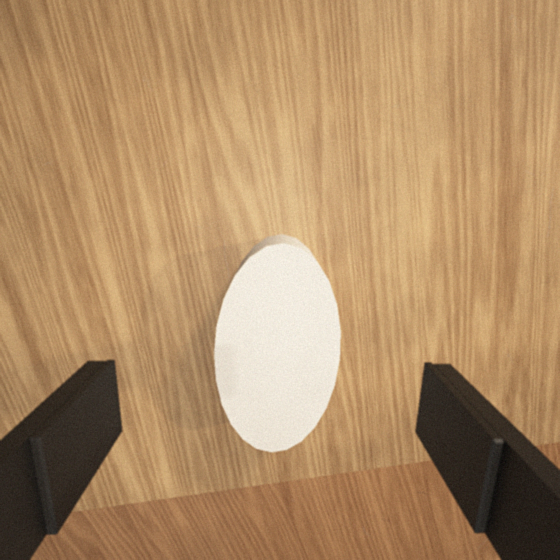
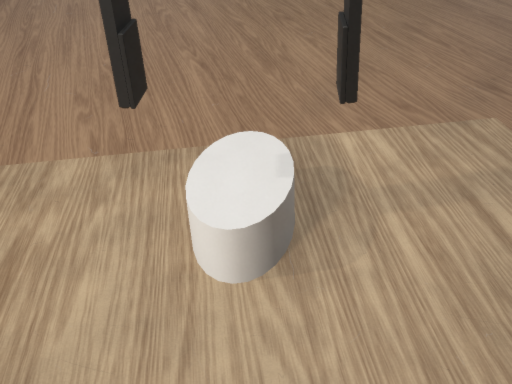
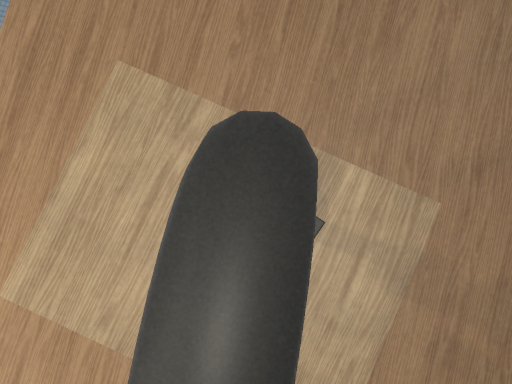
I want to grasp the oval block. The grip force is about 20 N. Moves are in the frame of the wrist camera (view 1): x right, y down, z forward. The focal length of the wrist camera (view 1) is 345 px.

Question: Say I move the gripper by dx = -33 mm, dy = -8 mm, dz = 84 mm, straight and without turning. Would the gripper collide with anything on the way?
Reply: Yes.

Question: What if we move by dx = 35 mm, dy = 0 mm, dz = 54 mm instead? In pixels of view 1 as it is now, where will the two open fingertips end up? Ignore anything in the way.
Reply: [255, 354] and [447, 356]

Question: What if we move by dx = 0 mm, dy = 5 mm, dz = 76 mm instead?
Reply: [189, 354] and [358, 355]

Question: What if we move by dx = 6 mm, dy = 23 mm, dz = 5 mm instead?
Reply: [147, 467] and [430, 467]
